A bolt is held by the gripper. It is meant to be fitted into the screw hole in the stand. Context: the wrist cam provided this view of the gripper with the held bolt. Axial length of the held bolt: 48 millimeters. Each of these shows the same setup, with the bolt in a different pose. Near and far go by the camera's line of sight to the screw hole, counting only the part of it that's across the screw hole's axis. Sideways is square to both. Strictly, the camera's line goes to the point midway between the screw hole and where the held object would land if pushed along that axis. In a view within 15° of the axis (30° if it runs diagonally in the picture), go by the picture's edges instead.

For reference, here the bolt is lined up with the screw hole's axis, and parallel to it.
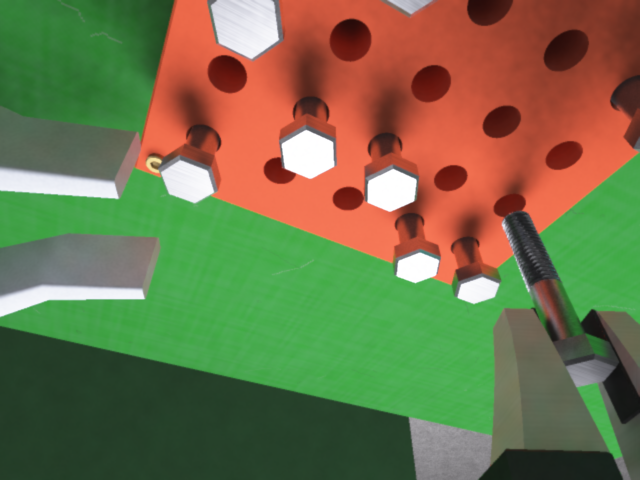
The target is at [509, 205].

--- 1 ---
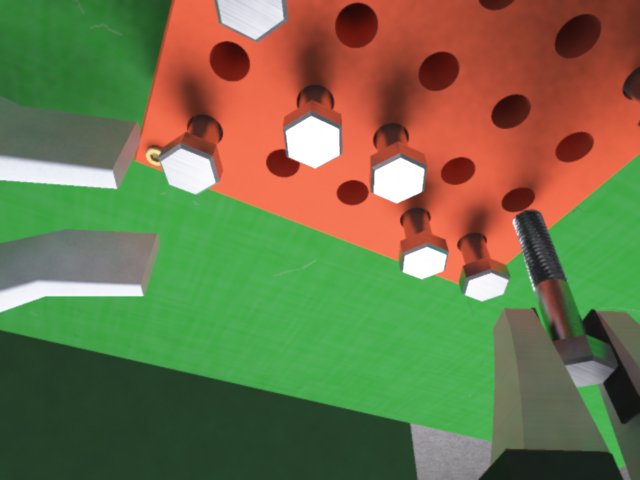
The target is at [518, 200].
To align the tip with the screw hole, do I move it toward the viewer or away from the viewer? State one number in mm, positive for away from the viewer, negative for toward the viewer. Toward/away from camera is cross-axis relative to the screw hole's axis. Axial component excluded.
-3.2
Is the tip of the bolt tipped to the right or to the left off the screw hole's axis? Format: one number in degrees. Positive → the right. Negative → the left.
+5
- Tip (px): [527, 218]

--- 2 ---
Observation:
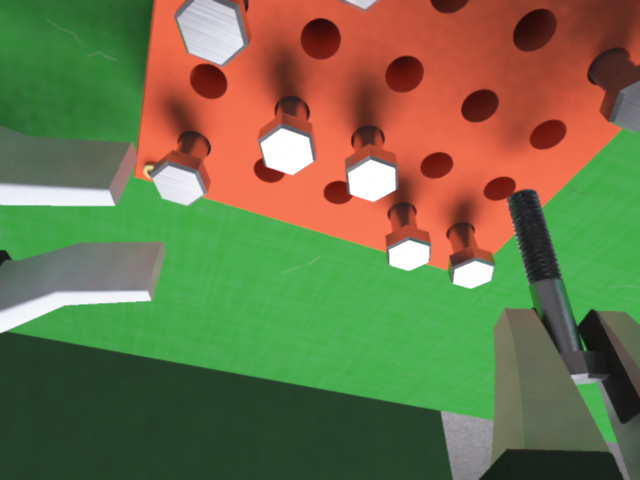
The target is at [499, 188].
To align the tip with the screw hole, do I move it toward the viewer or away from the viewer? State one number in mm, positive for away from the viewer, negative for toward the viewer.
+5.9
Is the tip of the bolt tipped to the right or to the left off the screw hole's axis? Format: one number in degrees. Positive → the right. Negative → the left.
+8
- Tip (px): [521, 196]

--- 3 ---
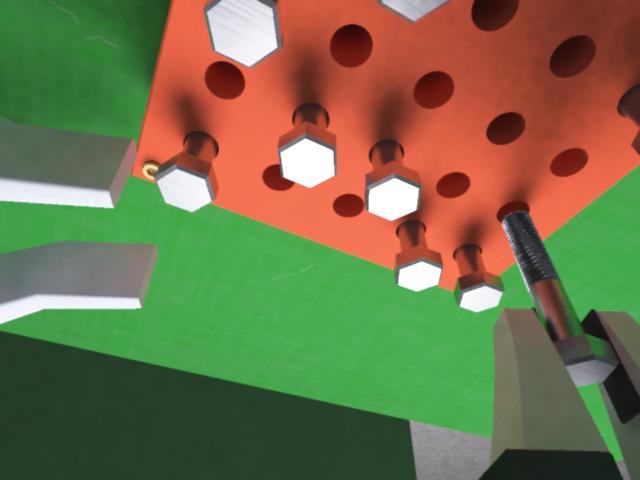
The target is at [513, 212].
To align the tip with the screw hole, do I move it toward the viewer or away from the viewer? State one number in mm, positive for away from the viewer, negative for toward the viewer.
0.0
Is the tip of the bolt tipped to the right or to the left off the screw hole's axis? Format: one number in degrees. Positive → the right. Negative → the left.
0
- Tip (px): [515, 219]

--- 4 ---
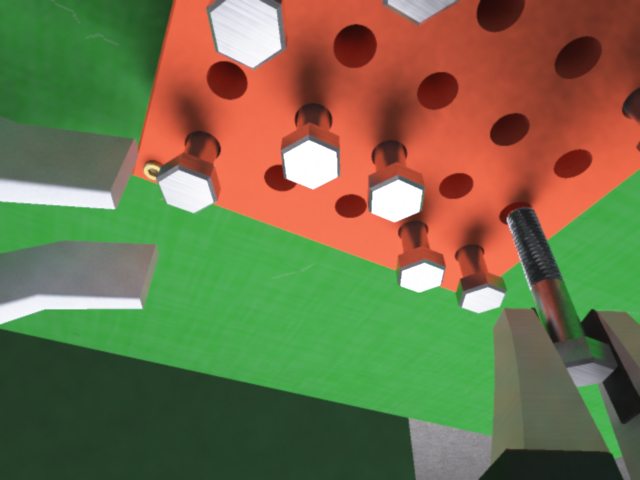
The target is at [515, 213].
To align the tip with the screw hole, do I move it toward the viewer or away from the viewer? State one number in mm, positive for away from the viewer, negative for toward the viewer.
+1.1
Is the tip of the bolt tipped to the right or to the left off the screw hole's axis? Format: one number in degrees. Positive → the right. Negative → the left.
+2
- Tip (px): [520, 216]

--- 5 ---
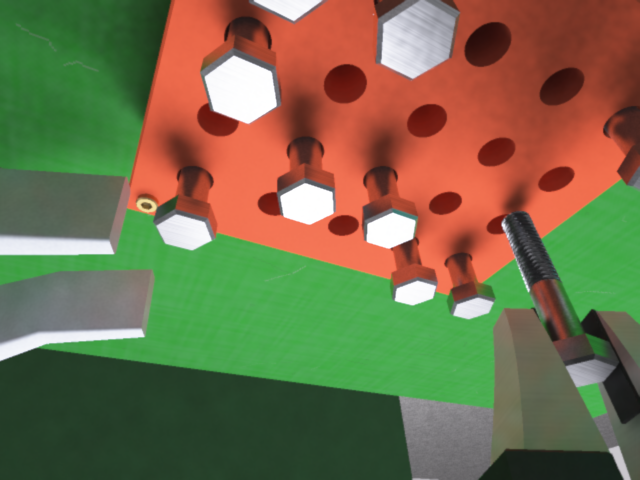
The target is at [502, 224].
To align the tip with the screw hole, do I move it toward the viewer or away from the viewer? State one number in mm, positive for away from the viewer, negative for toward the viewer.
+4.0
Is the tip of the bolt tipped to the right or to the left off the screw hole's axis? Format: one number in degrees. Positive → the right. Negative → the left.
+1
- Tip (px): [515, 220]

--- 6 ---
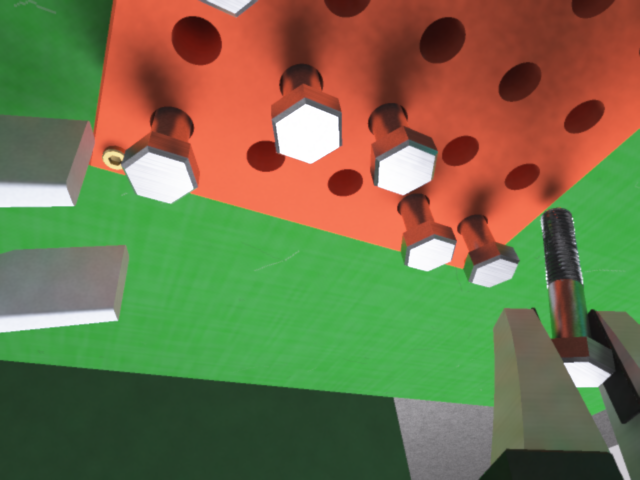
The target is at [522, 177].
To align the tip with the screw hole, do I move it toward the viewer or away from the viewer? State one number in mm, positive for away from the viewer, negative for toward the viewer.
-15.9
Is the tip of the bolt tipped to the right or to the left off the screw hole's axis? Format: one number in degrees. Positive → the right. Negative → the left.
+16
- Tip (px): [556, 216]

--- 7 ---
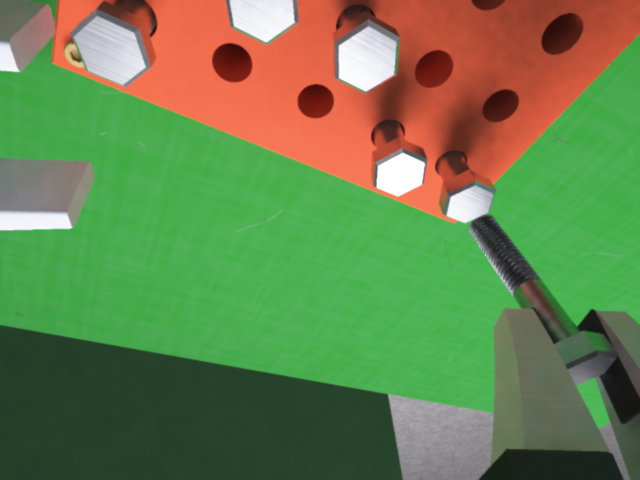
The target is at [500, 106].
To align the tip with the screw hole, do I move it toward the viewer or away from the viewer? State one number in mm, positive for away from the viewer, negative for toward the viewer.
-23.5
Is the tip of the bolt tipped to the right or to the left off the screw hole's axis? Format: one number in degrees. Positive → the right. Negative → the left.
-8
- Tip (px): [481, 224]
